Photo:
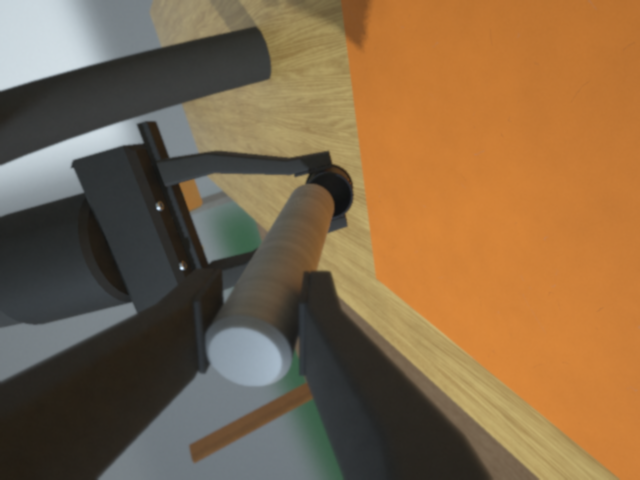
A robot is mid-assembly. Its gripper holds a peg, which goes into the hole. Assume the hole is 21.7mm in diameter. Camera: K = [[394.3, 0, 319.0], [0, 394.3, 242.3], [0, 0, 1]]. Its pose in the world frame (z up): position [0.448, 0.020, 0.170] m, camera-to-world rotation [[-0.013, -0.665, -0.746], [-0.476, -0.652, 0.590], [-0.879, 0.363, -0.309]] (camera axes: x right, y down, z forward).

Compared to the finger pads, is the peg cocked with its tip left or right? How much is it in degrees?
right, 6.6°
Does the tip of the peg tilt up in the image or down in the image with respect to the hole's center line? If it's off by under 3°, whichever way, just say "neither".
up
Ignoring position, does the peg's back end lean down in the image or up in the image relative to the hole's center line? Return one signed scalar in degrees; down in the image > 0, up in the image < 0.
9.1
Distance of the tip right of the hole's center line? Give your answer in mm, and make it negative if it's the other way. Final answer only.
-8.4
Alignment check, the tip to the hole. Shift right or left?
right
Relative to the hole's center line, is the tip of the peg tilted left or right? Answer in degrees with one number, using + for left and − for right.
-6.7
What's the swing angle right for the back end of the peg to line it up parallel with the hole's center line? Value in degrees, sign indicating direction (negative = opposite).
6.7
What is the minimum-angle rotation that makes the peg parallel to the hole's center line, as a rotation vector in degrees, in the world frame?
[6, 8, 6]
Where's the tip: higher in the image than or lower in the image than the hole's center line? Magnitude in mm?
lower, 1.8 mm
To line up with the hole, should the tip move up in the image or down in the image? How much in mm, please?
up, 1.8 mm
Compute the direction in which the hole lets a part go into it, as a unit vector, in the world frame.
[-0.53, 0.74, -0.41]
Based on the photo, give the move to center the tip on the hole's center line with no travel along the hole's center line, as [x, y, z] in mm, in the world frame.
[1.5, -3.3, -7.8]
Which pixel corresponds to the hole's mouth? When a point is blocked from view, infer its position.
(329, 196)
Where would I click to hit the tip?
(311, 204)
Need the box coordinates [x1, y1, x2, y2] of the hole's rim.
[307, 174, 351, 217]
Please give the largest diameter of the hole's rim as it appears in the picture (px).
44 px
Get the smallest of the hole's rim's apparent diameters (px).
43 px
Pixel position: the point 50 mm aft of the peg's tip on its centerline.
(290, 252)
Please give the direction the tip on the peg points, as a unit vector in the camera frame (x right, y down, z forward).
[0.13, -0.43, 0.89]
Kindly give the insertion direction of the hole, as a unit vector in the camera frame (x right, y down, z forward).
[0.02, -0.28, 0.96]
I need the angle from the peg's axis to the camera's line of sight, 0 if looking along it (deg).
21.9°
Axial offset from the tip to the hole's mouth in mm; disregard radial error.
Hard to tell from nearly end-on: probably 0 to 19 mm. A side view would settle it.
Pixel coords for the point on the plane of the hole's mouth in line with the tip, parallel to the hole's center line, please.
(312, 199)
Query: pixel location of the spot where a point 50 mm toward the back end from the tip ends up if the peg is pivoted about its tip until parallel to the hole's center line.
(306, 231)
